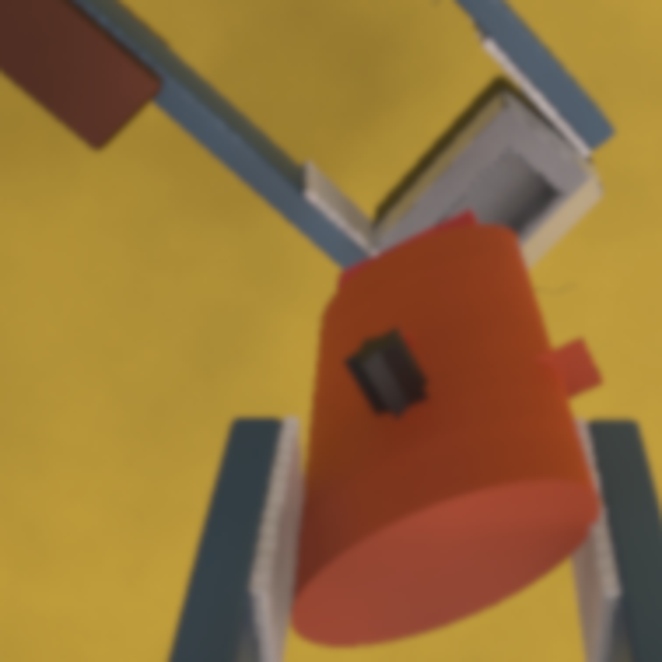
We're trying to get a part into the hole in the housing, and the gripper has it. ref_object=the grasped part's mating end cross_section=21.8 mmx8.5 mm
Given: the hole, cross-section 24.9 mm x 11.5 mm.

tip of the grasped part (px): (416, 262)
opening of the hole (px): (484, 224)
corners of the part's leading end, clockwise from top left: (341, 271), (467, 209), (491, 255), (367, 315)
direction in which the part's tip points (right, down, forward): [-0.06, -0.52, 0.85]
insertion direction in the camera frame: [-0.01, -0.57, 0.82]
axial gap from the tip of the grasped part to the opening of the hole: 22.8 mm
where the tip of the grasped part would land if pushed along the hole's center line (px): (419, 208)
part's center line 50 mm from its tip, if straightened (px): (409, 441)

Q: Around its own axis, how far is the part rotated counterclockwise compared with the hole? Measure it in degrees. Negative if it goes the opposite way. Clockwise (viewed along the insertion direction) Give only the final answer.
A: -23

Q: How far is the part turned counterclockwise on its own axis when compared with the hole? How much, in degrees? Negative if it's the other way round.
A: -23

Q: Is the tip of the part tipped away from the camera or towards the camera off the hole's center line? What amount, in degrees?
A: away, 3 degrees

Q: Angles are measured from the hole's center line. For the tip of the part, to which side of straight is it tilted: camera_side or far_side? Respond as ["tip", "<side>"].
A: ["tip", "far_side"]

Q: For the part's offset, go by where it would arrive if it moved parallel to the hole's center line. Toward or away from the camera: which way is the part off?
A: Toward the camera

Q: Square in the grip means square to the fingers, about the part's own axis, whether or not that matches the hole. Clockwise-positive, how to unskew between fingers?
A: +27°

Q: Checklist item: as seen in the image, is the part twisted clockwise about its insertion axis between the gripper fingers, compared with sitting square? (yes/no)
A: No

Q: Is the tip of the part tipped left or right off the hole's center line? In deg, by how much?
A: left, 3 degrees

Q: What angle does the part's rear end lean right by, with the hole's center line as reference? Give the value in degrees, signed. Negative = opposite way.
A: 3

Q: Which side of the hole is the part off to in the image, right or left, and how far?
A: Left, 10.7 mm

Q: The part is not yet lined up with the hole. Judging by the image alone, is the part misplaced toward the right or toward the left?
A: Toward the left
